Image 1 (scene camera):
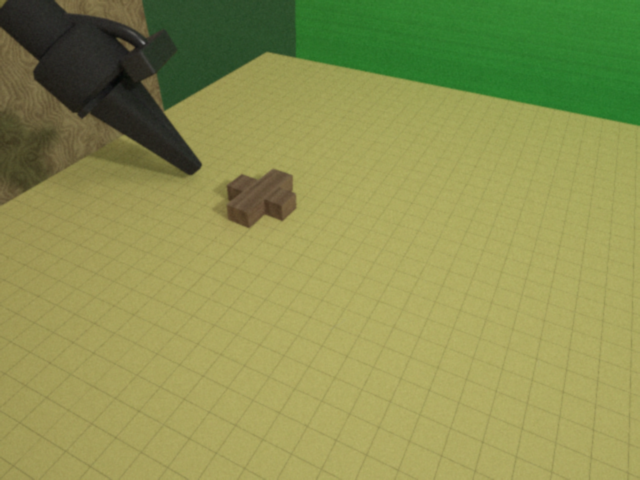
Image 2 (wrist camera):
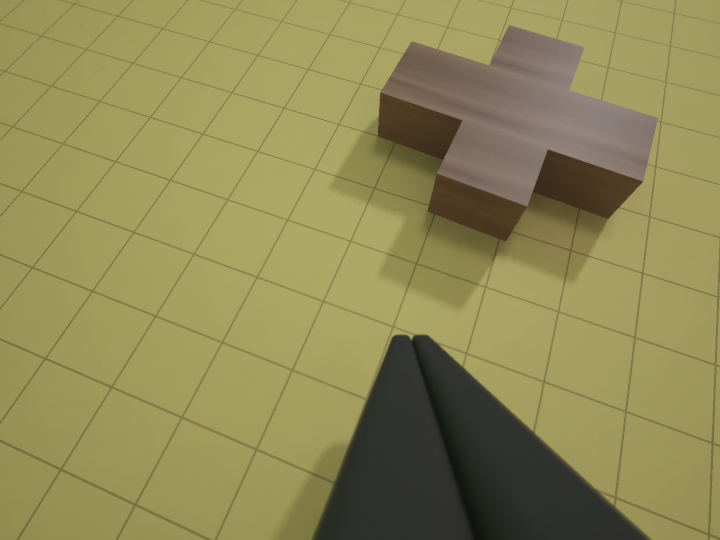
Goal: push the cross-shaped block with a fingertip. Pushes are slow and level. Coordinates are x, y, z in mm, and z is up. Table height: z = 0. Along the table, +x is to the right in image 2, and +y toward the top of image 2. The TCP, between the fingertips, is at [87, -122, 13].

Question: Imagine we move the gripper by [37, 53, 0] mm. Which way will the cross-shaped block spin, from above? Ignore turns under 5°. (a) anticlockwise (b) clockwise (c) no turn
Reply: a
